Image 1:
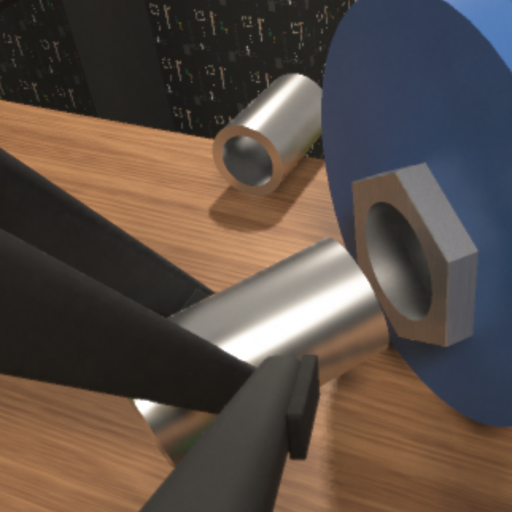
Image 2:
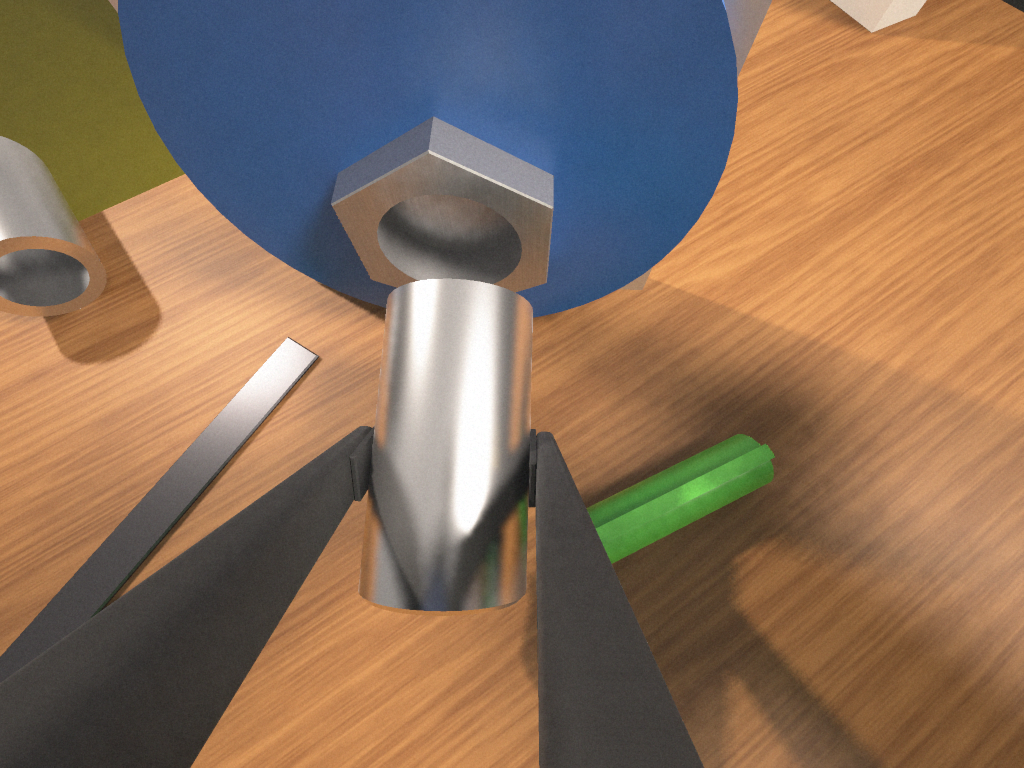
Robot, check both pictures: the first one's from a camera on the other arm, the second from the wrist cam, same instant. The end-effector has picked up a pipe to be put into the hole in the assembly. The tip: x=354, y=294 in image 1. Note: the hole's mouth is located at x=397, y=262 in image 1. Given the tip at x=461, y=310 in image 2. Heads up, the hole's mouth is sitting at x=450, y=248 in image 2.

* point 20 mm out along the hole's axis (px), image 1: x=341, y=283
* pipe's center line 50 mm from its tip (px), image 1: x=205, y=374
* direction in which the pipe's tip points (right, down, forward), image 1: [0.82, -0.48, 0.30]
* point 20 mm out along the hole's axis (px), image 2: x=444, y=311
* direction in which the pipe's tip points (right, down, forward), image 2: [0.03, -0.98, 0.21]
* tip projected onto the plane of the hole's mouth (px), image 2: x=466, y=255
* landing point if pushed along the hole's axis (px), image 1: x=404, y=275

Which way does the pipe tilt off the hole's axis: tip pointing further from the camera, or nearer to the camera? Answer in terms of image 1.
nearer

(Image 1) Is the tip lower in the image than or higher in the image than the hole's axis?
lower

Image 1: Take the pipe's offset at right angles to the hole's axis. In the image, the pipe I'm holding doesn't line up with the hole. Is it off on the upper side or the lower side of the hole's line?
lower

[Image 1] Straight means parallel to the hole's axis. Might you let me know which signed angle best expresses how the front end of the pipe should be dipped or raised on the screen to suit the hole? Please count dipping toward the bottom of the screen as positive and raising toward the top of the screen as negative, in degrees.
+7.1°

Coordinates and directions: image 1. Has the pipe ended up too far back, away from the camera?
No
